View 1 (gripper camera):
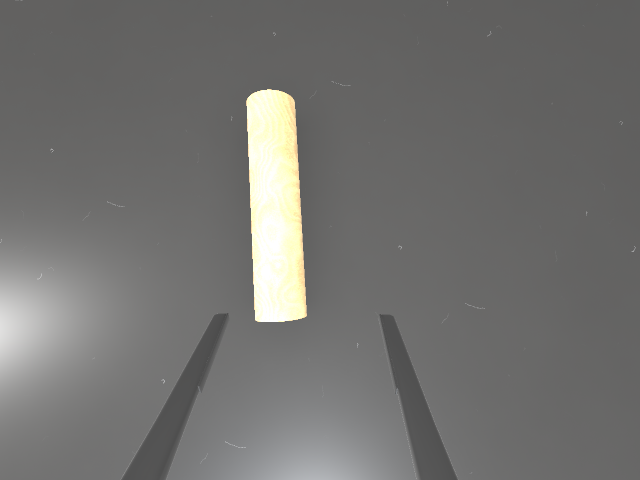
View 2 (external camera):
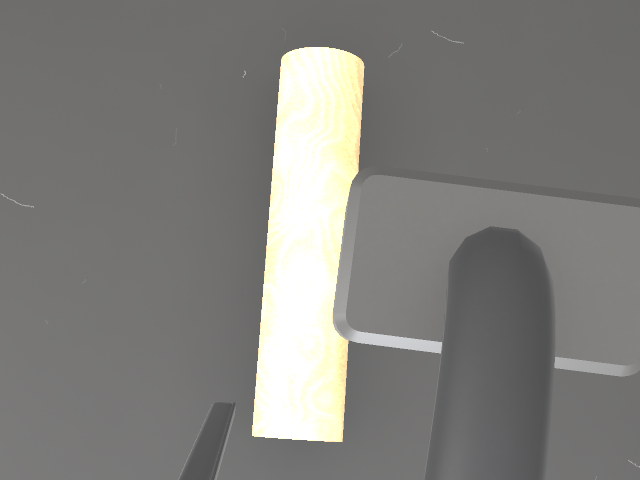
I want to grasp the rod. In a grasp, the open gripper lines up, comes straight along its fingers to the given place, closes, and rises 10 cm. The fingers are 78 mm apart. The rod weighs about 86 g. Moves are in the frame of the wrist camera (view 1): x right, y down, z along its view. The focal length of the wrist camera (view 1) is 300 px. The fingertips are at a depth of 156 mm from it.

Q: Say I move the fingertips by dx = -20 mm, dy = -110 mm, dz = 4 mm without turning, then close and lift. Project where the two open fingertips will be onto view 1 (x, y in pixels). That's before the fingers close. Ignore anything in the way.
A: (194, 108) and (340, 108)

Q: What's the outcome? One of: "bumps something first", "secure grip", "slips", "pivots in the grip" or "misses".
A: misses
